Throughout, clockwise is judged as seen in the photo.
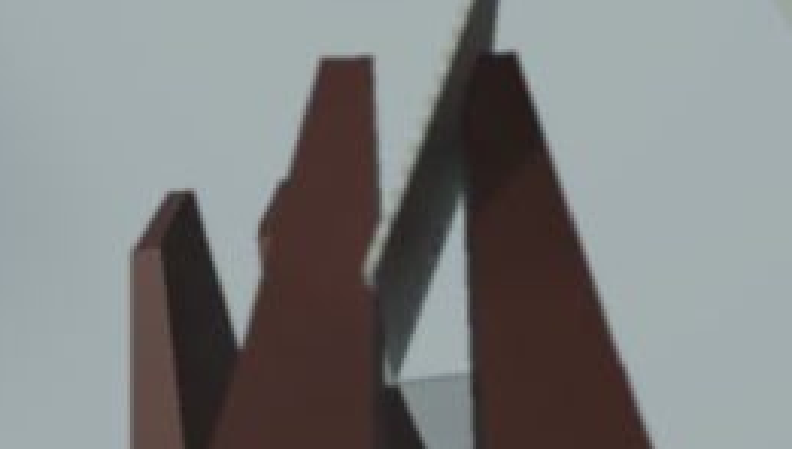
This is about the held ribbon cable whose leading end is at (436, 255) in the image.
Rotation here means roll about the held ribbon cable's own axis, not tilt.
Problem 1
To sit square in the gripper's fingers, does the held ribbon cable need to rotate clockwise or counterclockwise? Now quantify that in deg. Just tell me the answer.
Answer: 22° counterclockwise
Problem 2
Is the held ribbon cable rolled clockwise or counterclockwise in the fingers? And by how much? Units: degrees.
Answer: 22° clockwise
